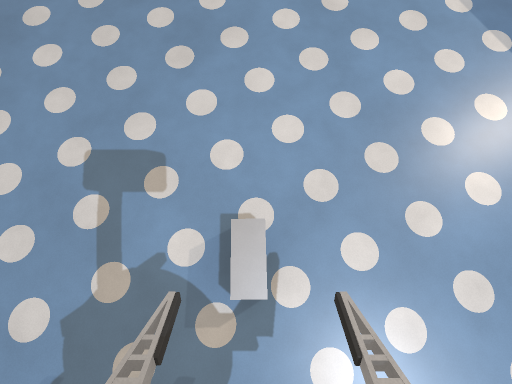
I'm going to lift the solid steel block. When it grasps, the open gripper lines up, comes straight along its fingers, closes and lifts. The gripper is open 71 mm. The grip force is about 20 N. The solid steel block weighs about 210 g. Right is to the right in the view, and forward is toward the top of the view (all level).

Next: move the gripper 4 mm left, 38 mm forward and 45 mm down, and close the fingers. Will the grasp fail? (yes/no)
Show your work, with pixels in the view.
Open fingertips: (198, 231) and (304, 231)
Their height above the table: 18 mm
Way in: clear.
The fingers overlap it by 12 mm from their tips.
Width at the pads: 21 mm
Once gripped, the pads press on it head-on.
Weight: about 210 g
Center of mass: (249, 258)
The pads can hold that.
Answer: no

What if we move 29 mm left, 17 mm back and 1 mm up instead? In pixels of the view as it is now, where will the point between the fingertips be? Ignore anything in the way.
(190, 337)

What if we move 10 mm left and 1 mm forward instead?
(235, 294)

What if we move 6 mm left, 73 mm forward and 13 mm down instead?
(247, 163)

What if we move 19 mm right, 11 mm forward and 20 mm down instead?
(292, 273)

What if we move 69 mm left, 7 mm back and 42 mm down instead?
(143, 304)

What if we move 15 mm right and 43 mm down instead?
(281, 292)

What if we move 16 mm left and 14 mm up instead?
(219, 297)
